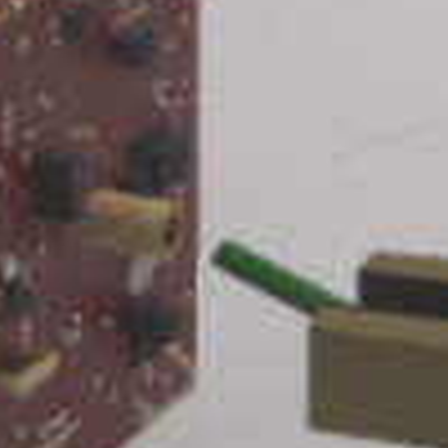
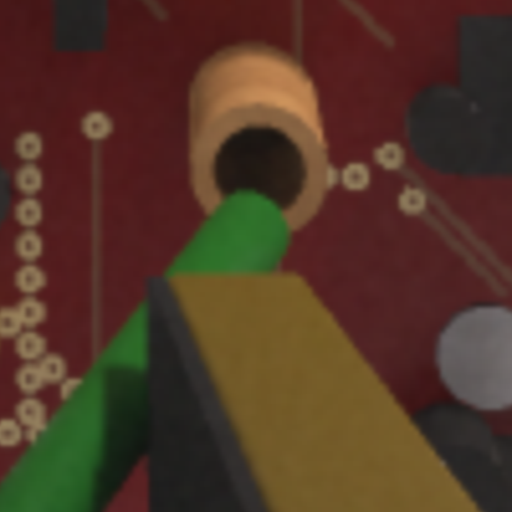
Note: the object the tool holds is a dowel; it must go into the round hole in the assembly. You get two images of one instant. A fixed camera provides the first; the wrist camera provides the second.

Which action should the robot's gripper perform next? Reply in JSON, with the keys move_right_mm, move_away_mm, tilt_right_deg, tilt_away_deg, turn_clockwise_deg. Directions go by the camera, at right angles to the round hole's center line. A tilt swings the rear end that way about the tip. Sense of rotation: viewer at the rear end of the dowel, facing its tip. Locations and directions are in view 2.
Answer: {"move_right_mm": 1.0, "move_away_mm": -0.9, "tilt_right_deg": 17, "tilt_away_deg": -3, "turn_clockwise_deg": 0}
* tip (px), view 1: (223, 253)
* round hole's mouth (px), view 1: (171, 233)
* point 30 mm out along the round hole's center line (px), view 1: (344, 271)
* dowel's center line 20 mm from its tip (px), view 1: (315, 302)
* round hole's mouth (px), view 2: (259, 171)
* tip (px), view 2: (250, 231)
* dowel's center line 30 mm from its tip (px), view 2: (100, 433)
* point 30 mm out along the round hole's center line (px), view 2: (276, 325)
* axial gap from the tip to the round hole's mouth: 10 mm
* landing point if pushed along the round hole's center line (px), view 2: (246, 186)
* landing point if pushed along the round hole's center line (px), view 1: (168, 241)

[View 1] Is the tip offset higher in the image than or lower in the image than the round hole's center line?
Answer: lower

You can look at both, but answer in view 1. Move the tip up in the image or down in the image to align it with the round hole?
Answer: up
